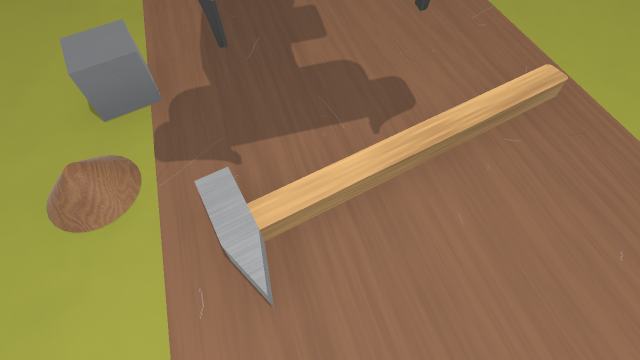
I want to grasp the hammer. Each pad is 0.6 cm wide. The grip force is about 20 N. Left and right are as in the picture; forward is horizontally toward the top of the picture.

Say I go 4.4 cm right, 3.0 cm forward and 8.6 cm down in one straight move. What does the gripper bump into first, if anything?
Nothing
